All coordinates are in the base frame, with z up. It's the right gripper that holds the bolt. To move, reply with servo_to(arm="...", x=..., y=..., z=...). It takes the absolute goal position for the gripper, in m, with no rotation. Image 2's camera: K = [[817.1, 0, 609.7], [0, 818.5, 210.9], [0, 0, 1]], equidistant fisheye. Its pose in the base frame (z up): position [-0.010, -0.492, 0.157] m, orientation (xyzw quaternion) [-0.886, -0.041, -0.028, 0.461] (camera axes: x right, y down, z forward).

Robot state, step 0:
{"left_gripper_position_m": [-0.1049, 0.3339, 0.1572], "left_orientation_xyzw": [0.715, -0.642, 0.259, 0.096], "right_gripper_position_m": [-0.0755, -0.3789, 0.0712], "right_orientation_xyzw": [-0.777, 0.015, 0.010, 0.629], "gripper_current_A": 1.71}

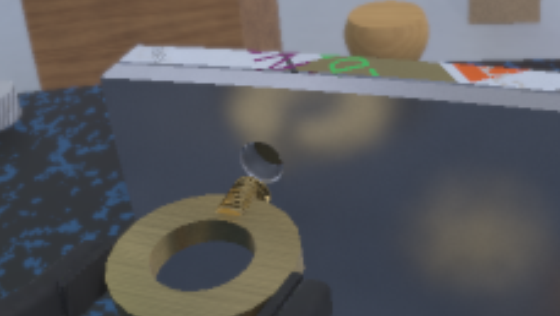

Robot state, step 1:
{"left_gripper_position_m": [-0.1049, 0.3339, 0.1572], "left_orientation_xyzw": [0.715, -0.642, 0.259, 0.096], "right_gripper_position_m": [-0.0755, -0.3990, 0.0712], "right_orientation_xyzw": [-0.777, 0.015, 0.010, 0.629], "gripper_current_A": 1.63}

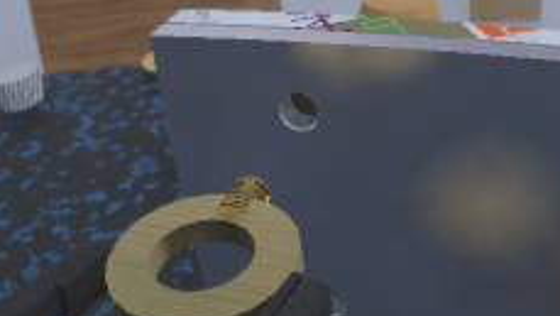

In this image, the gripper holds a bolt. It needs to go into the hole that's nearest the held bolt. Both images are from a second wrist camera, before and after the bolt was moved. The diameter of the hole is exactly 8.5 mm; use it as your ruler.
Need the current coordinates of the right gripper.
[-0.0755, -0.3990, 0.0712]
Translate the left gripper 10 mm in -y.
servo_to(arm="left", x=-0.1049, y=0.3239, z=0.1572)
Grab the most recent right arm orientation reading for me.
[-0.777, 0.015, 0.010, 0.629]
